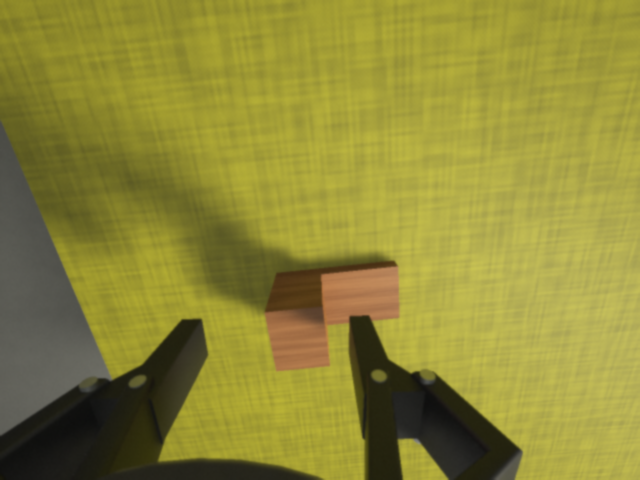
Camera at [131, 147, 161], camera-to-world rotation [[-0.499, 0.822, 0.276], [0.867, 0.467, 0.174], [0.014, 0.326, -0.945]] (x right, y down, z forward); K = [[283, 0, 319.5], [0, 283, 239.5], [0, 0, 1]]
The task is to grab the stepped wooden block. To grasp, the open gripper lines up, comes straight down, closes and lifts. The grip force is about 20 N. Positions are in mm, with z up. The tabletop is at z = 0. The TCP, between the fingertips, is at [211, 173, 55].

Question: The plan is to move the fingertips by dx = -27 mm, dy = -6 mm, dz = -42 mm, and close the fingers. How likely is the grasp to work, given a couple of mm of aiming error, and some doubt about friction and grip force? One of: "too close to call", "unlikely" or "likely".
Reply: unlikely

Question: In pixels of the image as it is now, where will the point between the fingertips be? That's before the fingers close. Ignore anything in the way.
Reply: [299, 246]
